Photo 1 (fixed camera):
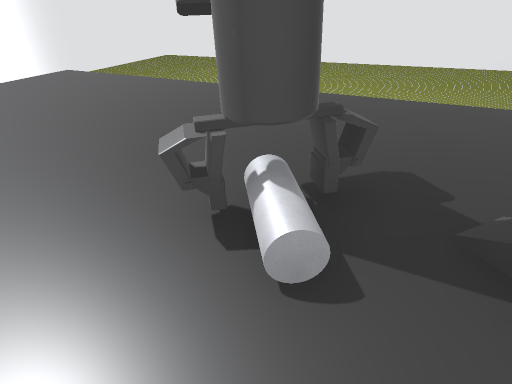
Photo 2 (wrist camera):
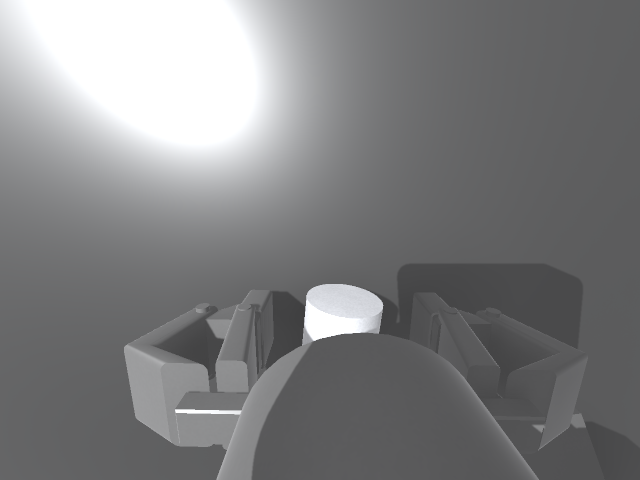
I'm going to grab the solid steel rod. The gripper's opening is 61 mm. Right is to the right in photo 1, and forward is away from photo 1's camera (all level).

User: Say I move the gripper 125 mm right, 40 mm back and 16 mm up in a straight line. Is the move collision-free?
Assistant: No
